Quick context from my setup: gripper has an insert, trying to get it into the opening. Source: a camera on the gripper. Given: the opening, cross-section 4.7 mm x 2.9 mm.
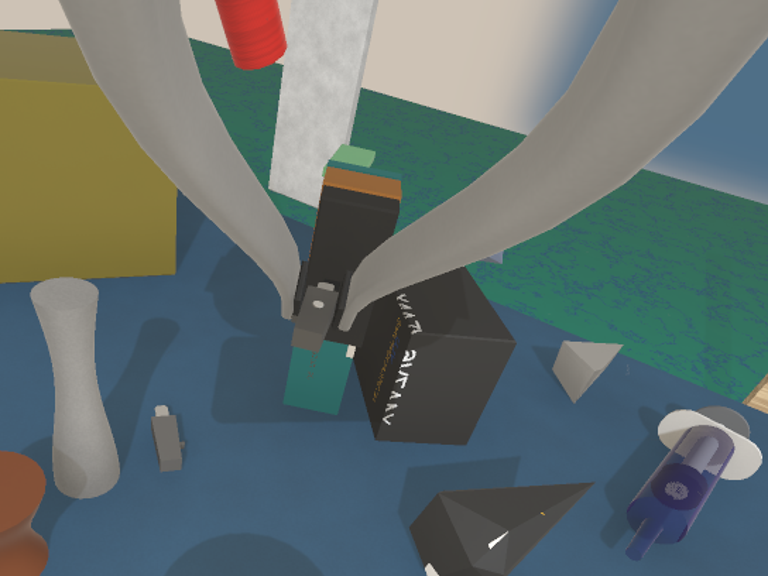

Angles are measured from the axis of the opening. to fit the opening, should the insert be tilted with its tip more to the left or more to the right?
left
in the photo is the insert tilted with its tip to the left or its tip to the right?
right
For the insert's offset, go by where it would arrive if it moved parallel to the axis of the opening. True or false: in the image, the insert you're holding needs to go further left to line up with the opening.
False
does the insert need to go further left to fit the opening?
no
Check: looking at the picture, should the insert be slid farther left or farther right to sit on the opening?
Farther right
